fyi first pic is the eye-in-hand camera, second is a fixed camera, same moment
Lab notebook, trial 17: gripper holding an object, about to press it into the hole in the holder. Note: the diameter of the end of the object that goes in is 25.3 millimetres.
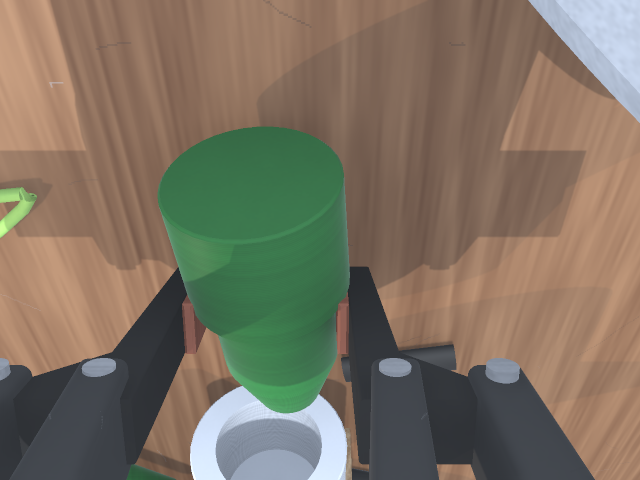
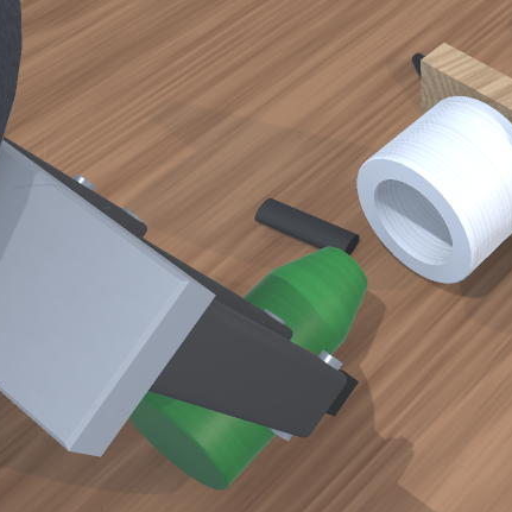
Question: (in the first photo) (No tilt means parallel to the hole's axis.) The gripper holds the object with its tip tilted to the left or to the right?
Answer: The tip is tilted to the right.
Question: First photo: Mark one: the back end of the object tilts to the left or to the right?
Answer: left
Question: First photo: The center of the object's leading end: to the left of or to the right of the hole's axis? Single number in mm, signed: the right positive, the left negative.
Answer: 6.2
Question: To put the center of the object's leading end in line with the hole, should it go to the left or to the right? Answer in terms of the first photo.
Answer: left
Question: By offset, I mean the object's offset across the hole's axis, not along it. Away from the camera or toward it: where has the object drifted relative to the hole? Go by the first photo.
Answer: Away from it
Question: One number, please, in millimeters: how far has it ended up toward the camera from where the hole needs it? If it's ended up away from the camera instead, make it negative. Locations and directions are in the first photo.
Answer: -3.5 mm
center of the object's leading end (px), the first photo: (288, 385)
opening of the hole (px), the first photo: (268, 445)
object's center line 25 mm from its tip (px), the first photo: (276, 317)
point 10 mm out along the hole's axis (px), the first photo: (266, 424)
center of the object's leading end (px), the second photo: (344, 269)
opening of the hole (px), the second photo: (412, 223)
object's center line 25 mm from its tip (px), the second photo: (281, 333)
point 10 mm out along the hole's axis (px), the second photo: (387, 245)
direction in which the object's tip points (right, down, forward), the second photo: [0.56, -0.68, 0.48]
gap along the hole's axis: 20.8 mm
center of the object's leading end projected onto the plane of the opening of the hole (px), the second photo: (396, 223)
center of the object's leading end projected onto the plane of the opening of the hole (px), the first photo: (291, 430)
